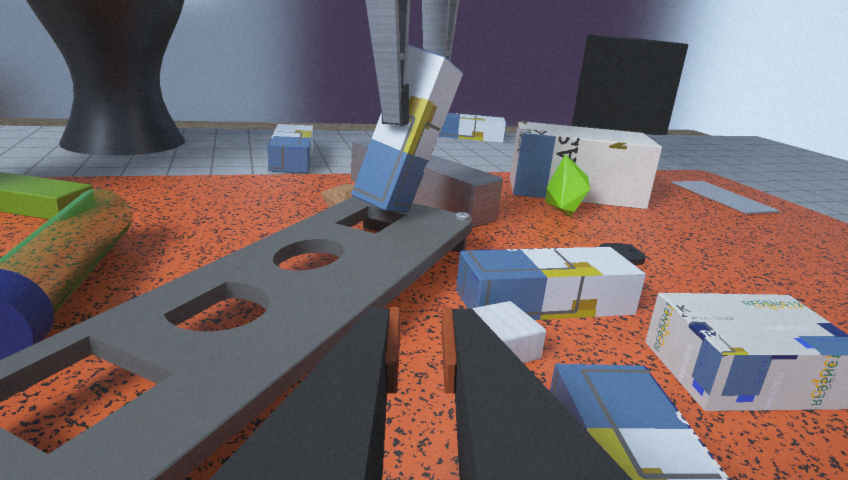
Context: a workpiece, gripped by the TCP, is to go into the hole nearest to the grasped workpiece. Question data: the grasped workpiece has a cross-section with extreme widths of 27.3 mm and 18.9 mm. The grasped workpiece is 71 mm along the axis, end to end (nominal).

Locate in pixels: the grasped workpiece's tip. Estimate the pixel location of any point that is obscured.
(380,204)

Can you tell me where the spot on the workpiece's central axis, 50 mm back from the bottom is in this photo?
(419,103)

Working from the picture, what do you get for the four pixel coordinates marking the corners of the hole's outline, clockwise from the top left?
(334,223), (368,205), (406,215), (375,233)

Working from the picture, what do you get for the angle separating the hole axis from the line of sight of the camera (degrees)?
69 degrees

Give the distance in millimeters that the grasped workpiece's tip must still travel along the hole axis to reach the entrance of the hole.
6 mm

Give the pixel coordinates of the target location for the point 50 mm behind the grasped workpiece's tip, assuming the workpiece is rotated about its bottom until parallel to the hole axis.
(386,96)

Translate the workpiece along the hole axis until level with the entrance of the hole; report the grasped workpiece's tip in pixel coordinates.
(379,215)

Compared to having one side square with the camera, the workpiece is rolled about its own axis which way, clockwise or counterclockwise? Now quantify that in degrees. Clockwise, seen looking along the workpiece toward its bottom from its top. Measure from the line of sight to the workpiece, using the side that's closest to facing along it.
Clockwise, 24 degrees

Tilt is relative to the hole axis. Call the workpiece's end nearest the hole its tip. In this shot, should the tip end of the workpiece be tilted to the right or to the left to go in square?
It should be tilted to the right.

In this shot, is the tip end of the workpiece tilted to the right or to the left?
It's tilted to the left.

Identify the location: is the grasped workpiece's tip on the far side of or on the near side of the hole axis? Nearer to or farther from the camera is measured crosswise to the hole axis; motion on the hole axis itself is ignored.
Far side

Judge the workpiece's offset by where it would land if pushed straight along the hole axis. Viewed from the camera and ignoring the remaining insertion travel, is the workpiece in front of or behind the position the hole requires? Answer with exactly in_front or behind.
behind

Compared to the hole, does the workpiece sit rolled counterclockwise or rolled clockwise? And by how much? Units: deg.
0 degrees

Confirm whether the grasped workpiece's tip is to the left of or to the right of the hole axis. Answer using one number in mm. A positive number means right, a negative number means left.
4

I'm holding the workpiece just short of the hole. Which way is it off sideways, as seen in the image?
Right.

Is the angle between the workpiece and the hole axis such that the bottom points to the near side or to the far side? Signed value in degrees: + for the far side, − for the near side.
-11

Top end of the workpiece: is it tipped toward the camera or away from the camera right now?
away
